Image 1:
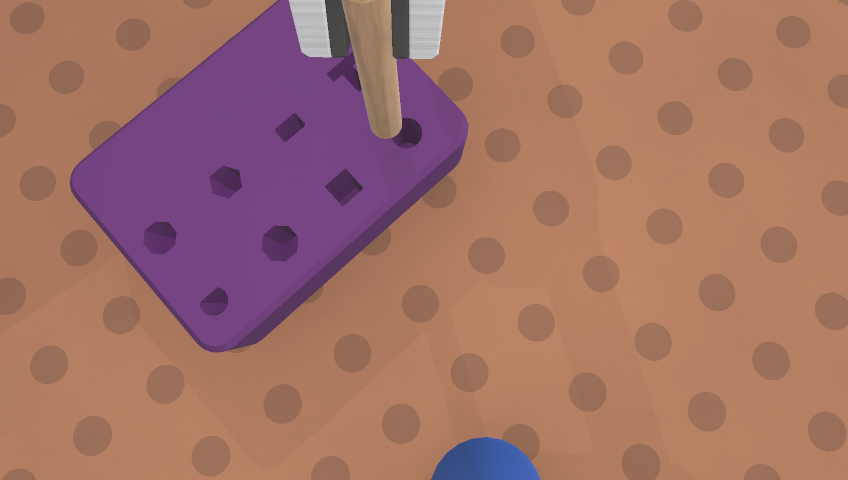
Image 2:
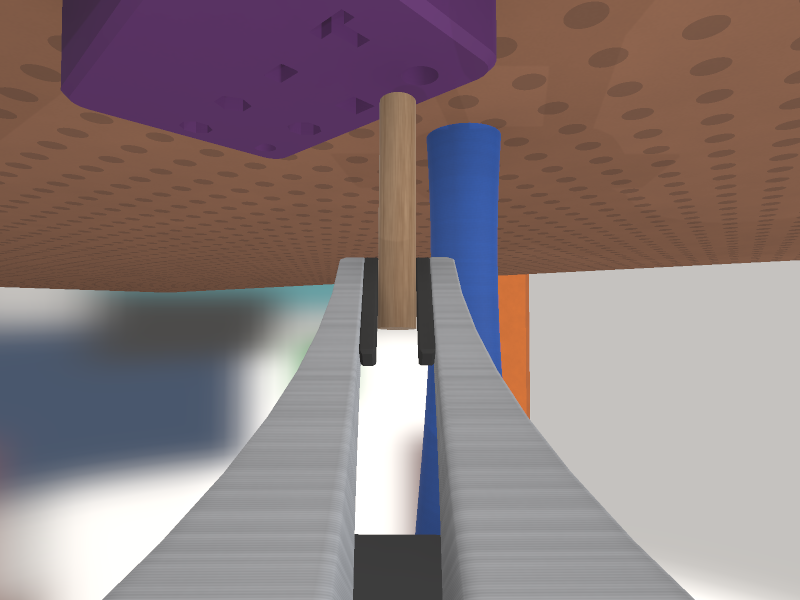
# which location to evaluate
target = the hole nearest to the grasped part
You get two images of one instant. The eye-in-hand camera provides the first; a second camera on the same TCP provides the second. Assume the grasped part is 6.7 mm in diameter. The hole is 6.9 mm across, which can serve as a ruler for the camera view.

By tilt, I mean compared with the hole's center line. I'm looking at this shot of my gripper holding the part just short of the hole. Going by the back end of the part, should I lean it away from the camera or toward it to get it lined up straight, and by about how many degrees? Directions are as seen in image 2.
Away from the camera, 6°

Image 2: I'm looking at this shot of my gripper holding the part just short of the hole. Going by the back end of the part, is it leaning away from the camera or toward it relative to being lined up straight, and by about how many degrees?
Toward the camera, 6°
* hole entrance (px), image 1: (406, 133)
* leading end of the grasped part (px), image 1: (386, 124)
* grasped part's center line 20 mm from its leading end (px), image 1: (377, 71)
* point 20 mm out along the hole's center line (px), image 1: (402, 96)
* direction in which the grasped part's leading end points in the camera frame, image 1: [0.00, 0.24, 0.97]
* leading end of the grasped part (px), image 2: (397, 102)
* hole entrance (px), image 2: (419, 76)
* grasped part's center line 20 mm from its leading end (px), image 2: (397, 207)
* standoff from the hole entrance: 5.0 mm
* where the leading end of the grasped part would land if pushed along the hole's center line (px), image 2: (397, 75)
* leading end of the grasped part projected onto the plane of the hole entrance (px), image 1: (387, 132)

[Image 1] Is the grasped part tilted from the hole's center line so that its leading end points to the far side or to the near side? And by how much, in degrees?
near side, 6°

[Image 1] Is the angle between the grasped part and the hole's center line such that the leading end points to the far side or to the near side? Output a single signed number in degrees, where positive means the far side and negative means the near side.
-6

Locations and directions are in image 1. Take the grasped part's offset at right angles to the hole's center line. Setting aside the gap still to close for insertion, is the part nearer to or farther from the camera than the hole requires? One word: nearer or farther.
farther

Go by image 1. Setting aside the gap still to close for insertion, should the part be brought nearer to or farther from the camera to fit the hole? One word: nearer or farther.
nearer
